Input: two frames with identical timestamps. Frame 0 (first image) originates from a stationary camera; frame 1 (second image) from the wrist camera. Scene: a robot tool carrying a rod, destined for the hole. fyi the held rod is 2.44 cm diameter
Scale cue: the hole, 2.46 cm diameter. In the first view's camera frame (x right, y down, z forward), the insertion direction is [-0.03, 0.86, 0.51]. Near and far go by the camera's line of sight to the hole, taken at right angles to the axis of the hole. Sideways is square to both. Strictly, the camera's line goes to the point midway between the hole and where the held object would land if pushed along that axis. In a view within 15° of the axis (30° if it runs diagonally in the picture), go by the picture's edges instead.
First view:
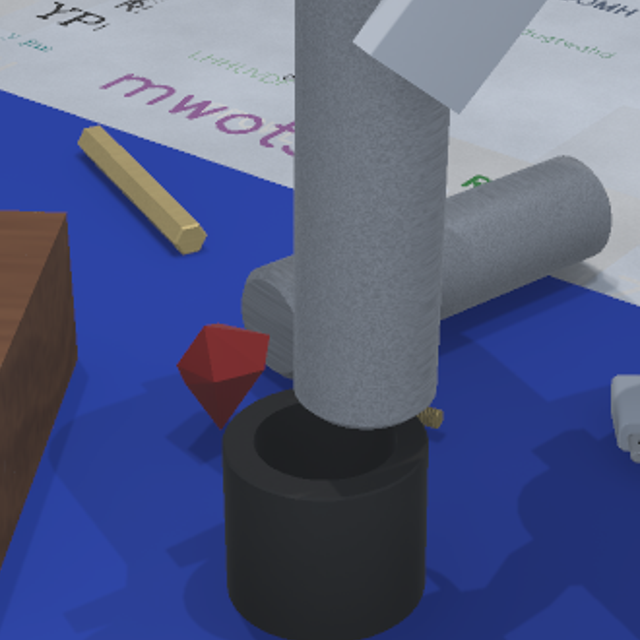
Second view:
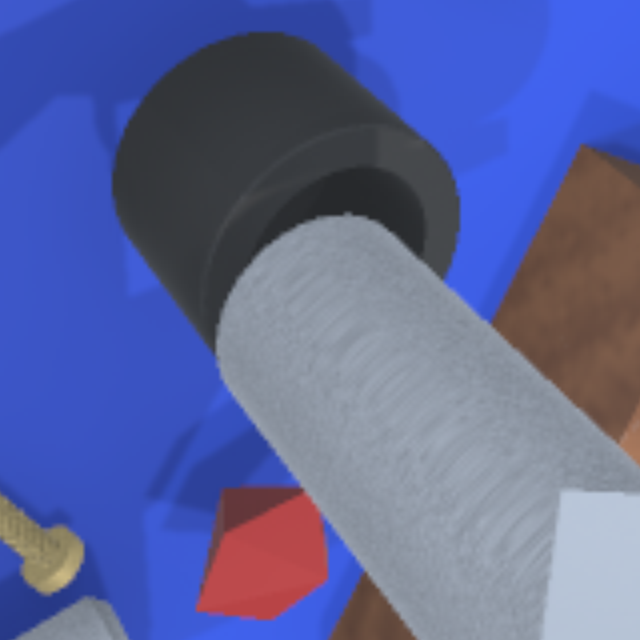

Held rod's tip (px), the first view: [364, 394]
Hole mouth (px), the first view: [325, 439]
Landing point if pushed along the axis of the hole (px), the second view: [283, 276]
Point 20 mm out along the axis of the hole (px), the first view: [324, 339]
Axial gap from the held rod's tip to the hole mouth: 7 mm
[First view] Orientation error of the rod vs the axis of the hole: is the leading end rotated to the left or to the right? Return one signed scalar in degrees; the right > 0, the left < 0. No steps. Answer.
-1
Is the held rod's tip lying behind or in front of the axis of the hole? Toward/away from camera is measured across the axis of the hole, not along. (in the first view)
Behind
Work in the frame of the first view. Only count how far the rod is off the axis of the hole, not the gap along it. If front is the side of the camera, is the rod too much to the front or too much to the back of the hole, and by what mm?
Too much to the back, 3 mm.
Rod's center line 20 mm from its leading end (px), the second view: [390, 397]
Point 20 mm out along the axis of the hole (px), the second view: [419, 347]
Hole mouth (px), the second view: [338, 260]
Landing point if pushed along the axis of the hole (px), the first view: [364, 429]
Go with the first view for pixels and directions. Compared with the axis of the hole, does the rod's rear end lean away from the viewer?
No
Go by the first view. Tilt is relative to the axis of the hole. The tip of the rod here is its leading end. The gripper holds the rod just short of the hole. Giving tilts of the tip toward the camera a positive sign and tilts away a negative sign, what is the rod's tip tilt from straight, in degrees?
-2°
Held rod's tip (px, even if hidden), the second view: [308, 306]
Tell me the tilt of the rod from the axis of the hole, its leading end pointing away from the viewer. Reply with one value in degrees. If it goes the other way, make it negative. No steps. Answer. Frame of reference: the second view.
+2
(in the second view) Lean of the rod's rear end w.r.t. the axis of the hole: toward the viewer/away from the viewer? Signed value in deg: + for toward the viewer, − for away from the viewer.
+2
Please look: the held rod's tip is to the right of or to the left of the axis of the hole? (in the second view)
Left
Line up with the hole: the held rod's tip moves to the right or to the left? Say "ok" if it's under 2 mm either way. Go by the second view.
Right
